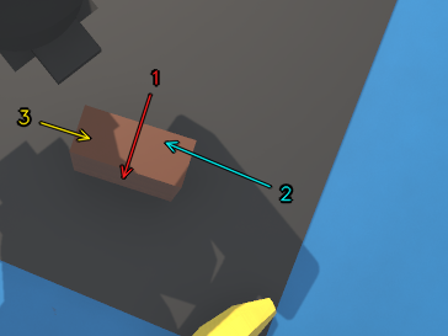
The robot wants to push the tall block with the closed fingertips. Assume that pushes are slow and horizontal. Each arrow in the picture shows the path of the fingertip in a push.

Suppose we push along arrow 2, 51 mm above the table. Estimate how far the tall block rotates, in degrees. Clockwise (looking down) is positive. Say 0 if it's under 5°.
-13
